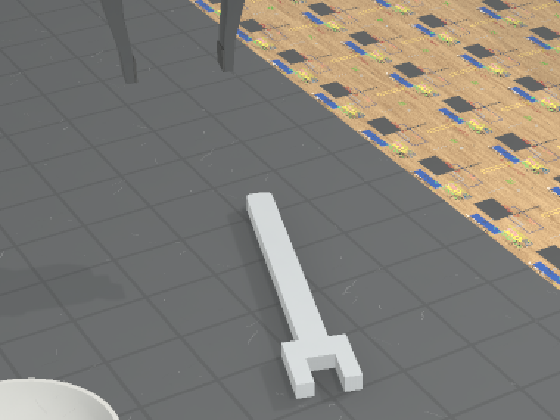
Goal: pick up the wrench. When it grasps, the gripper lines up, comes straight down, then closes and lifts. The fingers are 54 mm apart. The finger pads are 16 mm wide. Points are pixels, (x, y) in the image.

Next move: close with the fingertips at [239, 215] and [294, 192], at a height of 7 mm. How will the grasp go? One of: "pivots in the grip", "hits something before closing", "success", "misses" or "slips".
pivots in the grip
